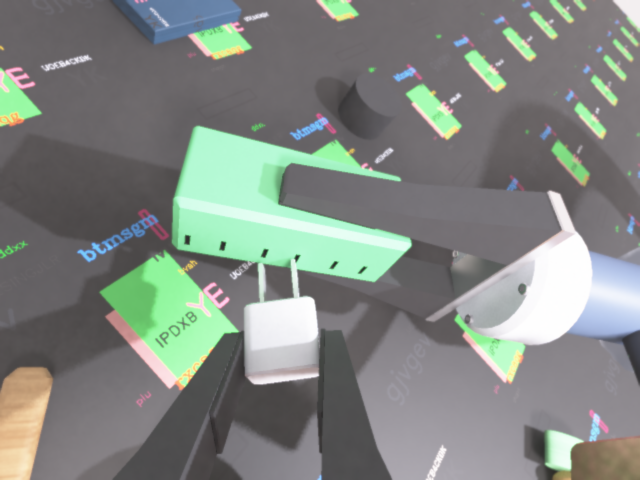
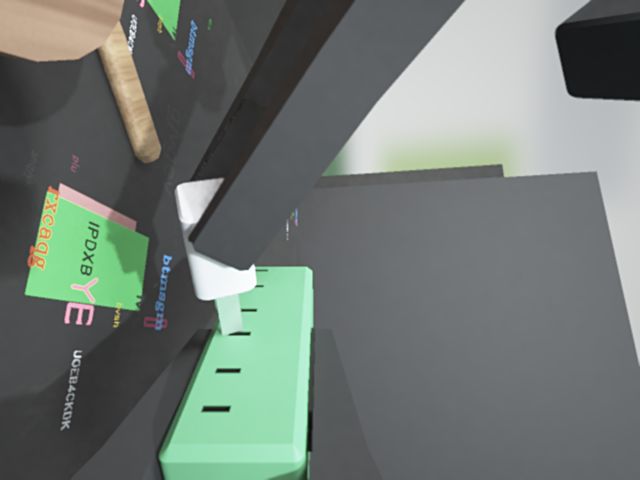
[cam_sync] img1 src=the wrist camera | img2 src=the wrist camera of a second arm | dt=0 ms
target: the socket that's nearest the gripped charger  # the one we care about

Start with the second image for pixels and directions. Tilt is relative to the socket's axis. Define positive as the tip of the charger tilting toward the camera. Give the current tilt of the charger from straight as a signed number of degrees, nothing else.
-7
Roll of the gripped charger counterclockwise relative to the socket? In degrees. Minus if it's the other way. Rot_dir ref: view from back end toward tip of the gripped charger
22
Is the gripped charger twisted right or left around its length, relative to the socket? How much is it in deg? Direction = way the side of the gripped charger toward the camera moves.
Right, 22°
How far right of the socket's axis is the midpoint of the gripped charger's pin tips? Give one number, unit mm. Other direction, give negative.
-4.5
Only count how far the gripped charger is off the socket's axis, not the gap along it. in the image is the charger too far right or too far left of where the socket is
too far left
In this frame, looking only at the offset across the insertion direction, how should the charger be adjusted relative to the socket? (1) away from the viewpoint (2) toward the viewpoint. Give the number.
2
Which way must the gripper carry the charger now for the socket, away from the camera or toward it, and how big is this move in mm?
Toward the camera, 1.2 mm.
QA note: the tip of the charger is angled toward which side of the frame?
Right
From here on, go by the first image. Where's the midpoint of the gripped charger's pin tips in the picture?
[277, 264]
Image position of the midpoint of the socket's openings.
[280, 256]
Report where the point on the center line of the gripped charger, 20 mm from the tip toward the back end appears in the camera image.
[280, 311]
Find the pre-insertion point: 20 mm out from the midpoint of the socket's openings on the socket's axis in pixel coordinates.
[277, 303]
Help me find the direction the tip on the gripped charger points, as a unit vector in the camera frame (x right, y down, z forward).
[-0.12, -0.85, 0.52]
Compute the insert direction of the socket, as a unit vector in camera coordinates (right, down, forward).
[0.00, -0.83, 0.55]
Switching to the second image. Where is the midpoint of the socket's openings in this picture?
[243, 321]
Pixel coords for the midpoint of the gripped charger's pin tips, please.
[229, 318]
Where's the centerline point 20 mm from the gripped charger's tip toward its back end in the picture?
[220, 267]
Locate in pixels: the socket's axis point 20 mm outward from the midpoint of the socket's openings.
[238, 266]
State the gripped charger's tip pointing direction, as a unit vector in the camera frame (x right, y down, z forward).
[0.00, 0.86, 0.51]
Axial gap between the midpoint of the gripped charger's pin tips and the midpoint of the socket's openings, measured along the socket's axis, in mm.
1.0 mm
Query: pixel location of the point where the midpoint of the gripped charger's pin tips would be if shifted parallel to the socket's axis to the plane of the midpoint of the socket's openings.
[229, 321]
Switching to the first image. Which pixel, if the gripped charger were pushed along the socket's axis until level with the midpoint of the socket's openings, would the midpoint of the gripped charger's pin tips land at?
[277, 261]
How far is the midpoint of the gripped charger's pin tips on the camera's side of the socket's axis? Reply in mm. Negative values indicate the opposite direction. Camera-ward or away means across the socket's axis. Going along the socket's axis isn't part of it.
-4.6
